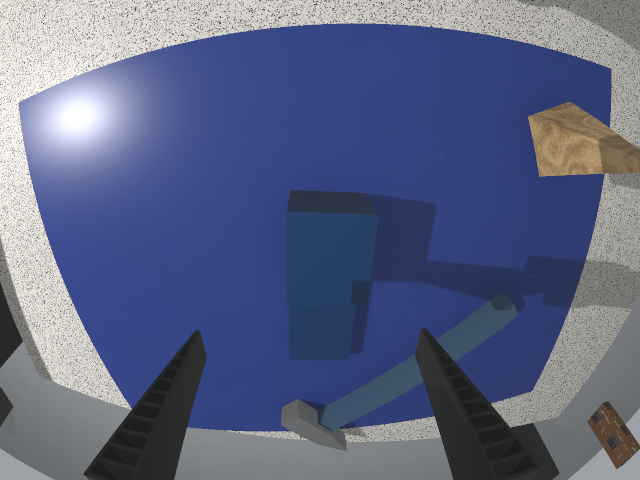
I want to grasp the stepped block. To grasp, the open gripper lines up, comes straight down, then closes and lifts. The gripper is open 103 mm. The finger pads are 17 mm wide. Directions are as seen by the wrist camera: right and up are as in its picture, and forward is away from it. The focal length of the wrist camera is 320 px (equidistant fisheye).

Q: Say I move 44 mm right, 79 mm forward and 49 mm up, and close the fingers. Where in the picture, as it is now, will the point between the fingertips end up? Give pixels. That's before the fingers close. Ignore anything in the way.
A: (376, 241)

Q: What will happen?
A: A finger hits the stepped block on the way in.
